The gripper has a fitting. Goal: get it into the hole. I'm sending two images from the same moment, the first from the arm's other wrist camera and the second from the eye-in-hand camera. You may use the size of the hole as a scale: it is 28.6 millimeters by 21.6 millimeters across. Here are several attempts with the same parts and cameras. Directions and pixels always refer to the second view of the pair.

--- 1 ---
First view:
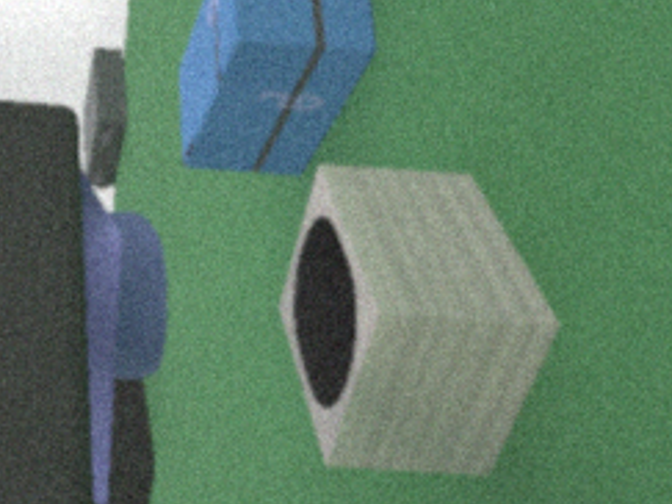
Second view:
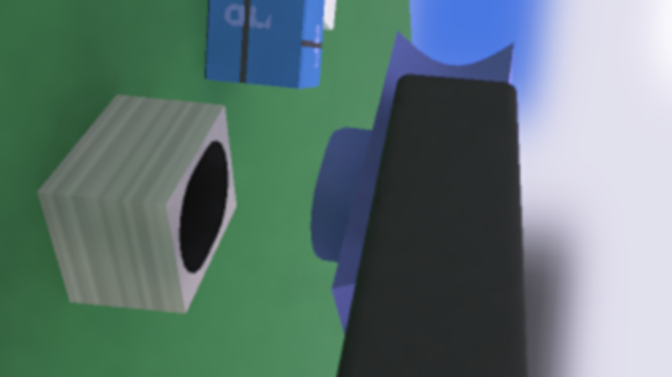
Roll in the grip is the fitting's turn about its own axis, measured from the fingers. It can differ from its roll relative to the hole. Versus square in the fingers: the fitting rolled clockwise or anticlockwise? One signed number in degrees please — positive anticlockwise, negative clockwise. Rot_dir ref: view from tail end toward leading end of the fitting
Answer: 19
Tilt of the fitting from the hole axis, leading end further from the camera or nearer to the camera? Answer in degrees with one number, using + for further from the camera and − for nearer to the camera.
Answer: 4
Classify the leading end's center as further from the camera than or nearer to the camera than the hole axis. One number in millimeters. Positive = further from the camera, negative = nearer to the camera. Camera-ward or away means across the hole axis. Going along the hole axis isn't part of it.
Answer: 2.0
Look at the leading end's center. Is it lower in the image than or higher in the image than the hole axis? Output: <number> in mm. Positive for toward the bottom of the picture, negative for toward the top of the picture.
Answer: -4.9
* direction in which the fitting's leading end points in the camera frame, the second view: [-0.99, -0.11, 0.07]

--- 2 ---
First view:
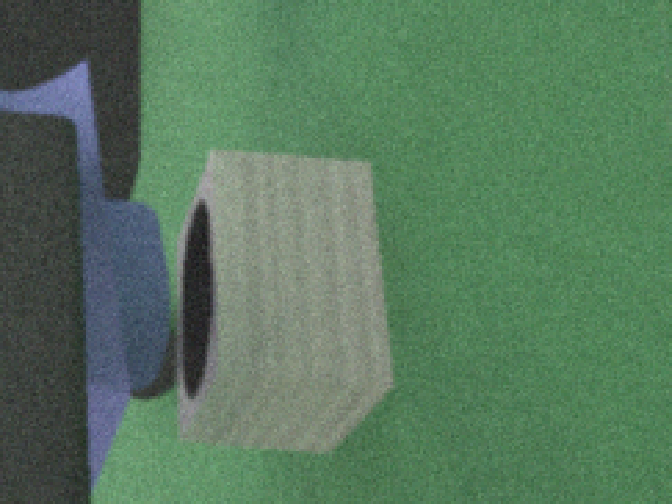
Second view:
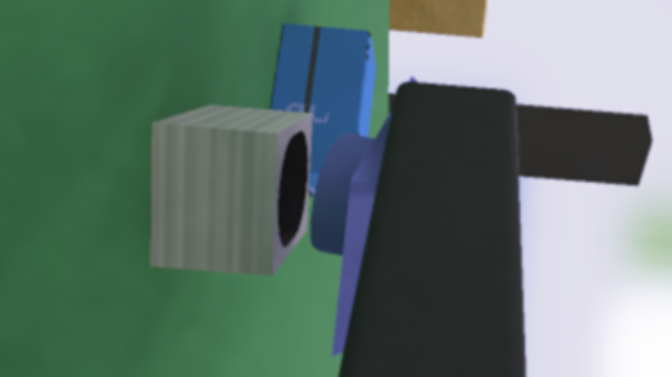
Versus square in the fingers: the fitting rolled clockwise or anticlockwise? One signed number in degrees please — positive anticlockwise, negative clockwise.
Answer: -12
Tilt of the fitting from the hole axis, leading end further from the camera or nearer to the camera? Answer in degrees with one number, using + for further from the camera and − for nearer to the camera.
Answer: 3
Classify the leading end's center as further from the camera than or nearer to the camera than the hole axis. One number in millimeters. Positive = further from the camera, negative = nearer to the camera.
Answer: 0.0
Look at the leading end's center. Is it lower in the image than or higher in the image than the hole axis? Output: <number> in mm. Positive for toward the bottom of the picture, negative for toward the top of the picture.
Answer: -0.1
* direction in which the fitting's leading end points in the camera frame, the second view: [-0.98, -0.18, 0.02]

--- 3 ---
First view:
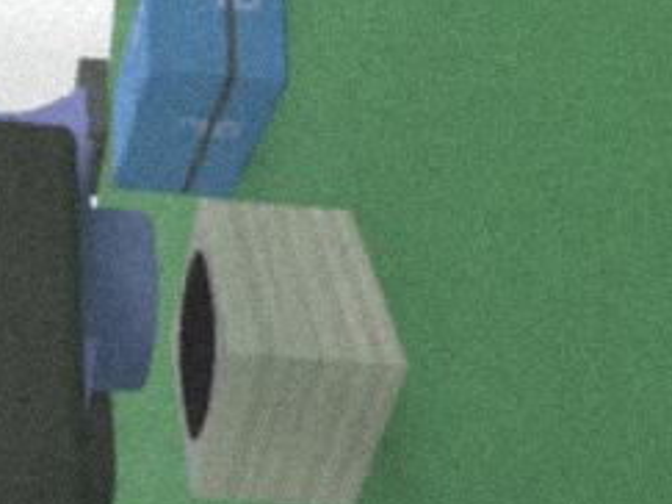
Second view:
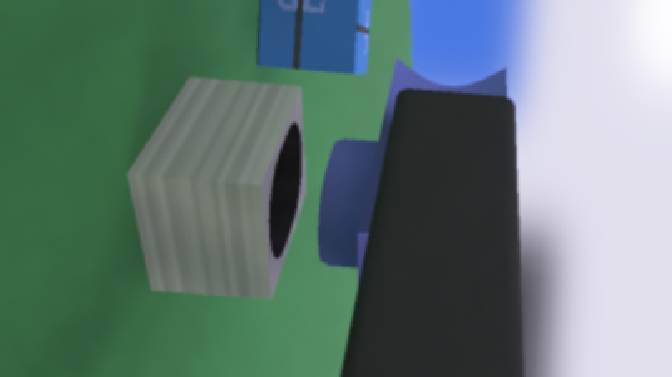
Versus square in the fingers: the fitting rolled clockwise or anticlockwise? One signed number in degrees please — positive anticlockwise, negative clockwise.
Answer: 0
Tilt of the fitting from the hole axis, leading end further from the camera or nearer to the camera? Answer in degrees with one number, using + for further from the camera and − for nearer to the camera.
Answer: 0
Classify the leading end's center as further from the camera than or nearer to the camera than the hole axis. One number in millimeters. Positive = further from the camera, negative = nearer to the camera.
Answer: 5.0
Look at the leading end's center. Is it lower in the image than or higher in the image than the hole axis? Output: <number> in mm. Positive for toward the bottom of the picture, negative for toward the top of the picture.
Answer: 1.5
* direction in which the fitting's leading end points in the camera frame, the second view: [-1.00, -0.08, -0.02]
